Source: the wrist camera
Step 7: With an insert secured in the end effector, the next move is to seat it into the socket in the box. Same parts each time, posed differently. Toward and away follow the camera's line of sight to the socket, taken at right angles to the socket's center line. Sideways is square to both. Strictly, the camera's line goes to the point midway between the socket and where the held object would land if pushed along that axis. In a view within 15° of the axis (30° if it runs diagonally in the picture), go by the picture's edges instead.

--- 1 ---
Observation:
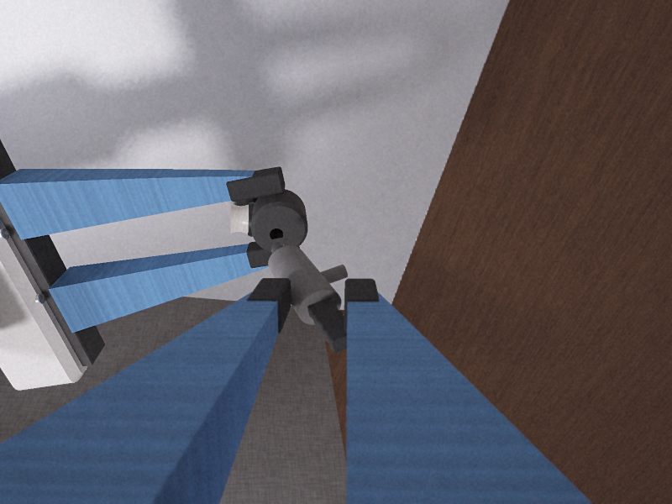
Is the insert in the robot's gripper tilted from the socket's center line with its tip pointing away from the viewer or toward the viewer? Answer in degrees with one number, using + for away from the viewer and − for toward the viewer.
4
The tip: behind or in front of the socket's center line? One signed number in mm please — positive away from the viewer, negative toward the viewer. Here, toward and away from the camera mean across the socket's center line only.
-1.8
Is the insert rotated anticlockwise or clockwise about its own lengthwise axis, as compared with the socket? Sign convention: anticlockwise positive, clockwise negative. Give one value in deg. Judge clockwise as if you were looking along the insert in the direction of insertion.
0
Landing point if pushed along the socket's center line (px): [277, 231]
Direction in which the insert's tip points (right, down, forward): [-0.37, -0.38, 0.85]
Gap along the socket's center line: 16.5 mm

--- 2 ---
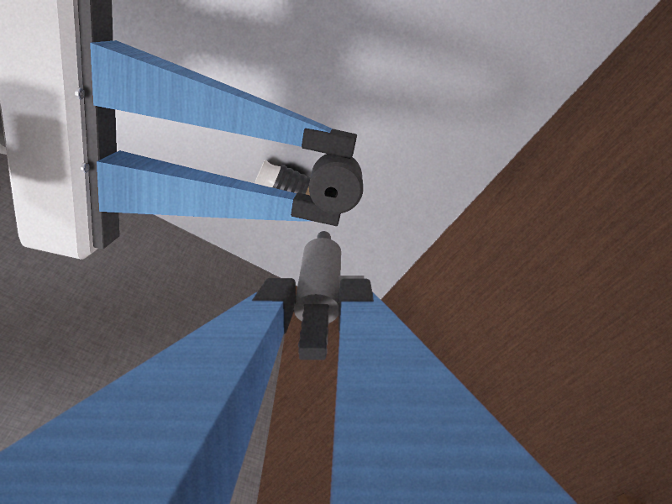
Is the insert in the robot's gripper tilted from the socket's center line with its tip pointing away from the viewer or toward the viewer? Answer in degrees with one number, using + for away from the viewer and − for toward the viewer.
-1
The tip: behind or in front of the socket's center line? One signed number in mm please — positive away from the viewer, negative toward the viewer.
7.7
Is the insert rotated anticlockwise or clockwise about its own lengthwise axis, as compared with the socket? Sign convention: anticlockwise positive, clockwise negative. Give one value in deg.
11
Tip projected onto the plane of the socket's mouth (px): [326, 209]
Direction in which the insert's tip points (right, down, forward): [0.02, -0.48, 0.87]
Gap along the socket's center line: 28.7 mm

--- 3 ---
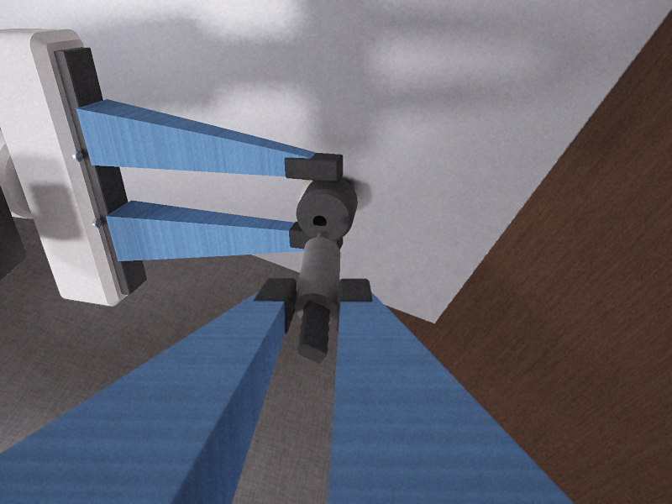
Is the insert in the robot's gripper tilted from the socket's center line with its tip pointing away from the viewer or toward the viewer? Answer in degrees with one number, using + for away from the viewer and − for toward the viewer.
3
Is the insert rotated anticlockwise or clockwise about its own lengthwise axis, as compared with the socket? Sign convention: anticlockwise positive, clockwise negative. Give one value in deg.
-31
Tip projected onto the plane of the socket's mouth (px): [328, 224]
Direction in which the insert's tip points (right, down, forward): [0.02, -0.48, 0.87]
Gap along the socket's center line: 11.5 mm

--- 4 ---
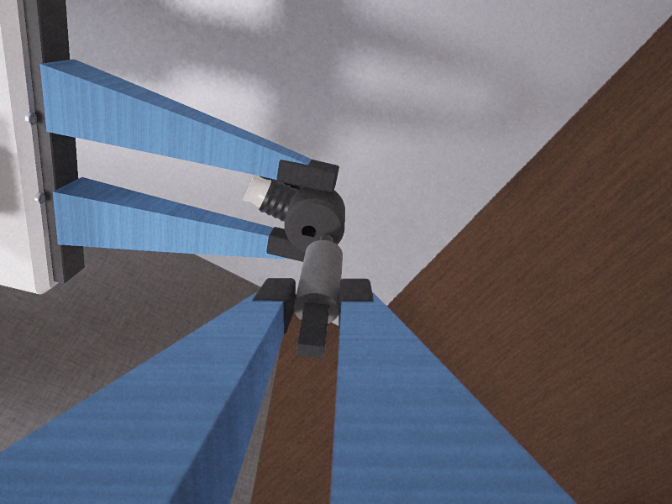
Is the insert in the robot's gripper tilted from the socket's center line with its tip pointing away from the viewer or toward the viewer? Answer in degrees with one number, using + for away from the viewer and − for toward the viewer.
1
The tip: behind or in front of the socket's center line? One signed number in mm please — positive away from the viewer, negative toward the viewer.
1.5
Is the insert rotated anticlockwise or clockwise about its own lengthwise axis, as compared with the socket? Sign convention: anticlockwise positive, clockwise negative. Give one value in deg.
5
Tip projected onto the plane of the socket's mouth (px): [326, 238]
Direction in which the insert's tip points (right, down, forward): [0.04, -0.45, 0.89]
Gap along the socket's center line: 1.5 mm

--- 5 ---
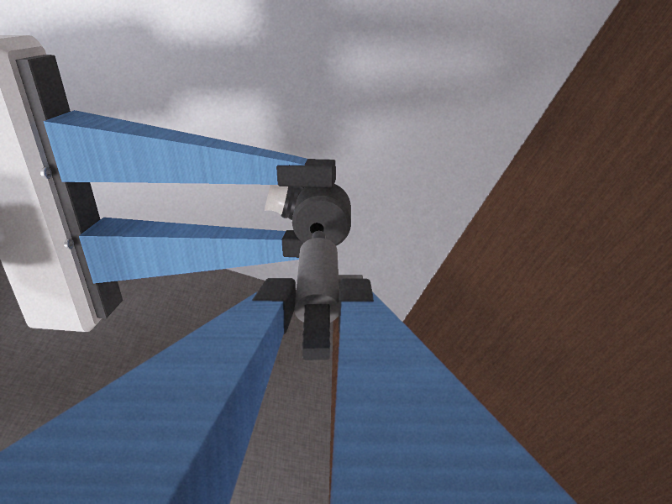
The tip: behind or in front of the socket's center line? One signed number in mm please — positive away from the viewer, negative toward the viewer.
-0.2
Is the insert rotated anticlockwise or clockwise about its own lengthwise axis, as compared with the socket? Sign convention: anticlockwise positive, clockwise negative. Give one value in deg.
0
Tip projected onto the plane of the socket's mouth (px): [319, 229]
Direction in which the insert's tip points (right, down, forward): [-0.02, -0.49, 0.87]
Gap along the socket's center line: 6.6 mm

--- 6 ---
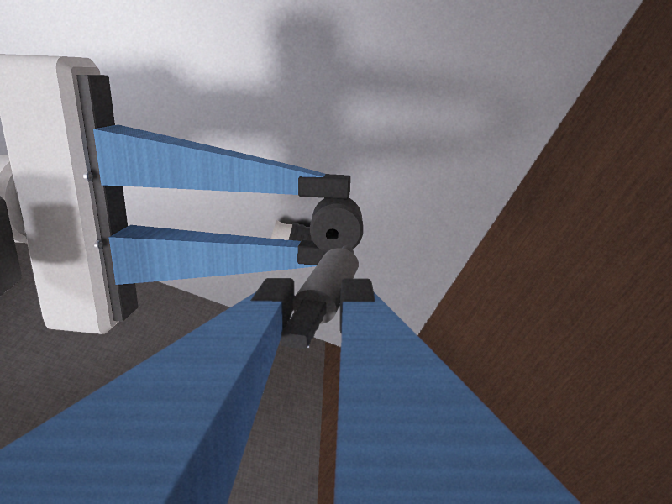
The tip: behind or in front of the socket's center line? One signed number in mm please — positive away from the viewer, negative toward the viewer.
-1.6
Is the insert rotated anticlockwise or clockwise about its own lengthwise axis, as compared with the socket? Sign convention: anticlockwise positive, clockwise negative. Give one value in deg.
2
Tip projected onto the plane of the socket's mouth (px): [346, 232]
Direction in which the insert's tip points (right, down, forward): [0.23, -0.35, 0.91]
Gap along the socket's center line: 24.9 mm

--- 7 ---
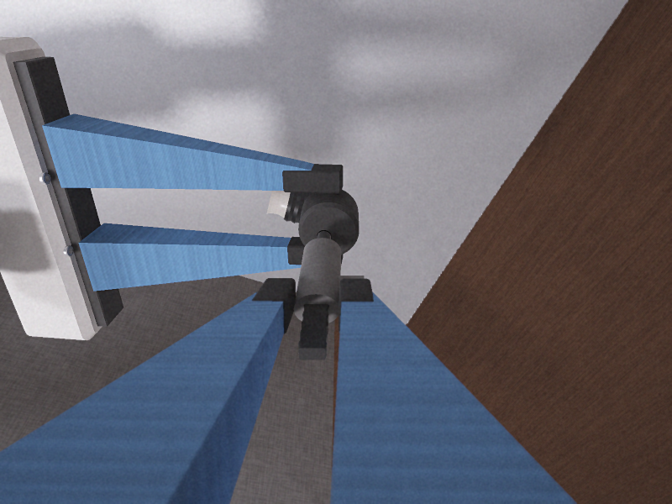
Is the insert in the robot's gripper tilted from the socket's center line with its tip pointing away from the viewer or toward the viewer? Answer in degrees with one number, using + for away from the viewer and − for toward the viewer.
0
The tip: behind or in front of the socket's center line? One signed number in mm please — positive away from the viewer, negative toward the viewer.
0.0
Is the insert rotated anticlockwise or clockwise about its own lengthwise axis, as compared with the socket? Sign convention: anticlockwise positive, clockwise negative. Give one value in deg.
0
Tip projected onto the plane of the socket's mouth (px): [324, 236]
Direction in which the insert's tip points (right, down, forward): [0.02, -0.48, 0.87]
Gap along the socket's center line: 0.1 mm

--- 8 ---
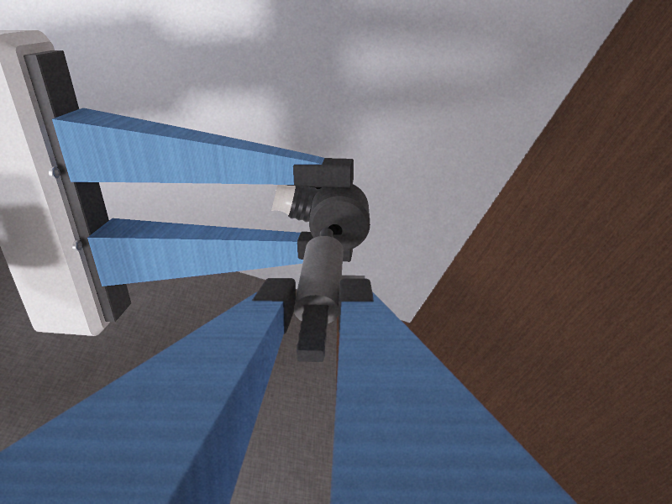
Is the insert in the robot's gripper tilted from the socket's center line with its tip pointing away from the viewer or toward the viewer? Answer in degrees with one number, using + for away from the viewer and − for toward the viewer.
-2
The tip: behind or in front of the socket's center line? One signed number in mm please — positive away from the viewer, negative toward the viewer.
1.3
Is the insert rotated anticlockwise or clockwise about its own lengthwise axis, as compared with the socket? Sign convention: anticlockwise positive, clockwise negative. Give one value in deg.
0
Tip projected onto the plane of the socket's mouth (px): [326, 233]
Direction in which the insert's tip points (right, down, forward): [0.05, -0.51, 0.86]
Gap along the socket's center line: 0.8 mm
